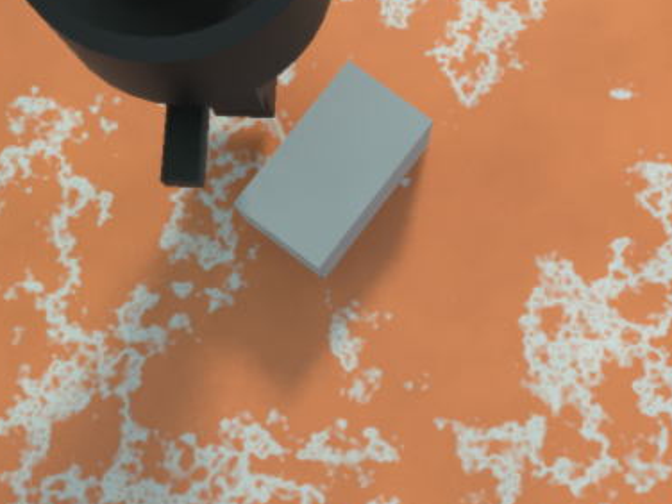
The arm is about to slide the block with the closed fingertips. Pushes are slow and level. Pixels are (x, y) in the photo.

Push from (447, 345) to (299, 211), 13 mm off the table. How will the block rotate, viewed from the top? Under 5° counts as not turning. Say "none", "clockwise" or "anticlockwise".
clockwise
